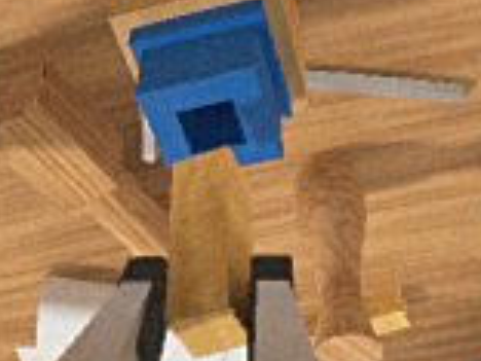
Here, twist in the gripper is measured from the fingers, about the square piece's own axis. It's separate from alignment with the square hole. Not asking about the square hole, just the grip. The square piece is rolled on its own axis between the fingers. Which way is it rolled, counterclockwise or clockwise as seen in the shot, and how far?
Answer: Counterclockwise, 20°
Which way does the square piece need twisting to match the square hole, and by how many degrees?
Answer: Clockwise, 7°
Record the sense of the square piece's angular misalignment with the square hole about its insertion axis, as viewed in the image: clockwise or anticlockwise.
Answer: anticlockwise
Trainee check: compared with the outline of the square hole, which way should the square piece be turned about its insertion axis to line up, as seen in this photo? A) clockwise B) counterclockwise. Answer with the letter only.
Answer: A
